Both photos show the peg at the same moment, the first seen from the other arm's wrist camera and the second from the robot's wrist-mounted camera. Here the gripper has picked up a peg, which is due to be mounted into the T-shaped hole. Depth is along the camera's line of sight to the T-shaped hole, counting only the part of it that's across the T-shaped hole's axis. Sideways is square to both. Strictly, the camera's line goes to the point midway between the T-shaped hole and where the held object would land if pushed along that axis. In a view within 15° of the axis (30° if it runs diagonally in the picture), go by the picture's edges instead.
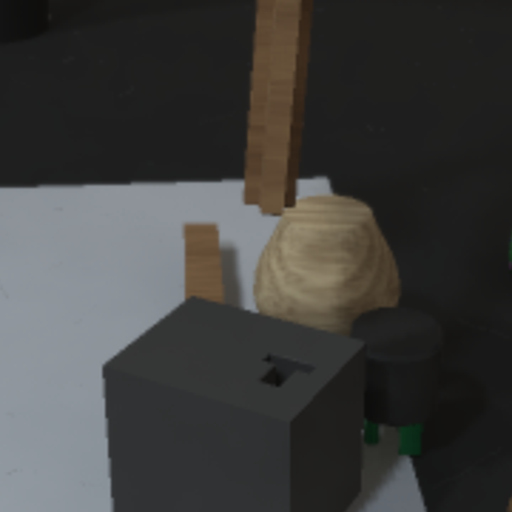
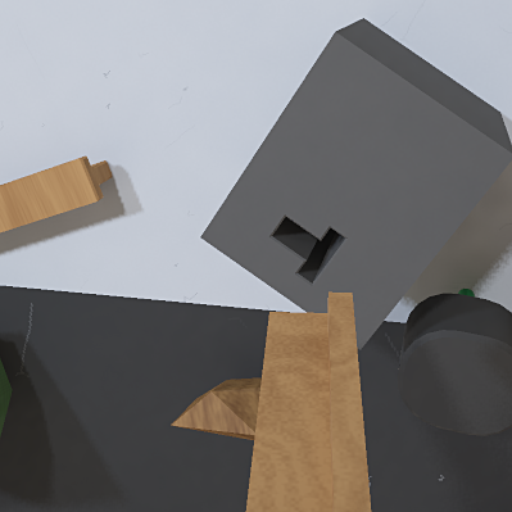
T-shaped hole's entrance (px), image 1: [281, 370]
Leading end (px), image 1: [270, 209]
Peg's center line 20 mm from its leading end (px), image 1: [276, 130]
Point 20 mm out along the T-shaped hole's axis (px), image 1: [281, 302]
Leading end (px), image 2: [310, 325]
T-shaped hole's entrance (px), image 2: [303, 244]
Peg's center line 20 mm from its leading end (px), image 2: [308, 405]
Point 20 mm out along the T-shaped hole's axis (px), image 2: [283, 280]
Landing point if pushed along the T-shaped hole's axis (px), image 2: [345, 238]
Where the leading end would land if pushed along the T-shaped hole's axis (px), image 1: [270, 352]

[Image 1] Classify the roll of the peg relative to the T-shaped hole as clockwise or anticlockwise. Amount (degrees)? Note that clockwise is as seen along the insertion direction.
32° anticlockwise

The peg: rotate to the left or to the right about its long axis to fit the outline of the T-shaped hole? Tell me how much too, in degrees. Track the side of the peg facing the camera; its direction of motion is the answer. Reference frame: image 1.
32° left

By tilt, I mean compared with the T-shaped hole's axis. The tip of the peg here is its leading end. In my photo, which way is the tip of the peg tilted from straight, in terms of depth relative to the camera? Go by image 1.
Toward the camera

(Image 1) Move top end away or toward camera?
toward

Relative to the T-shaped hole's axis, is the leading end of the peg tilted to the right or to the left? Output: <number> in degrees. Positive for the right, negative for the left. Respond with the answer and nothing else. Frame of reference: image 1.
-4

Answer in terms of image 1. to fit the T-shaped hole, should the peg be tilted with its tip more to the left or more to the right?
right

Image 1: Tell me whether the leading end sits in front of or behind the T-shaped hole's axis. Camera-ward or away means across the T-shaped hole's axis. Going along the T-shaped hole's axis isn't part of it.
Behind

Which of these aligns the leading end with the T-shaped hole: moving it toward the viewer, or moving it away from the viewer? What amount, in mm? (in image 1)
9.1 mm toward

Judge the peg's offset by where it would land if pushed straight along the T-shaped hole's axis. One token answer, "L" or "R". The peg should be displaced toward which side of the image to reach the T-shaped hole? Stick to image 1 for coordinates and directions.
R

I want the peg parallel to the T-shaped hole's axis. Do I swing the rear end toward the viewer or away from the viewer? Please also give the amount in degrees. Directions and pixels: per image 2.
1° toward

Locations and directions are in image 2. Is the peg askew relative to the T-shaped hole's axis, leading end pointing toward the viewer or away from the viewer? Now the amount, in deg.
1° toward

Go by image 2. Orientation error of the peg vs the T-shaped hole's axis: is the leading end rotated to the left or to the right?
Left

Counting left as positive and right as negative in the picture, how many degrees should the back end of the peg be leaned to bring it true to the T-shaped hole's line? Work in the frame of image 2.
11°
